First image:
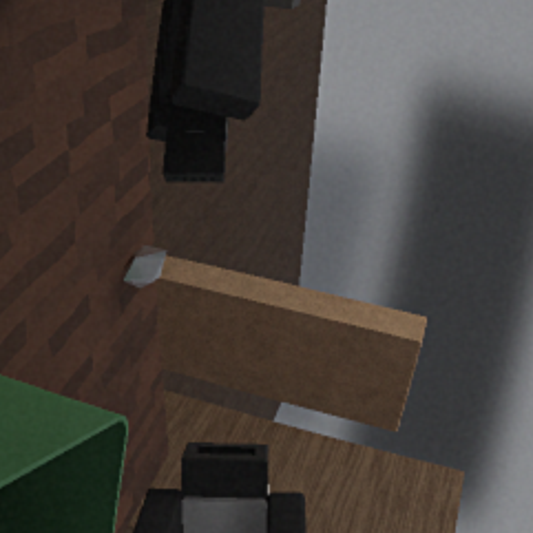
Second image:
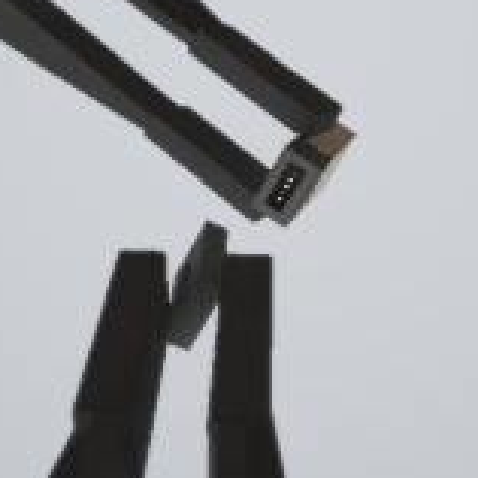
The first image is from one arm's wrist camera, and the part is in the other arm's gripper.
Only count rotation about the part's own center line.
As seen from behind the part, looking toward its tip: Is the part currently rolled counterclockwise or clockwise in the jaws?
clockwise
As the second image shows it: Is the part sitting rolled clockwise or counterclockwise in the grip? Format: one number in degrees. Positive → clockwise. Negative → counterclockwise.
25.9
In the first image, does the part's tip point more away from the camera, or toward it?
toward
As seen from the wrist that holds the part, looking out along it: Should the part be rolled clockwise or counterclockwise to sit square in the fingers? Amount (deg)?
counterclockwise, 25.9°
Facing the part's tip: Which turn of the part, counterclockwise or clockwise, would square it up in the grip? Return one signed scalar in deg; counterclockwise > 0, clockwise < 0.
-25.9
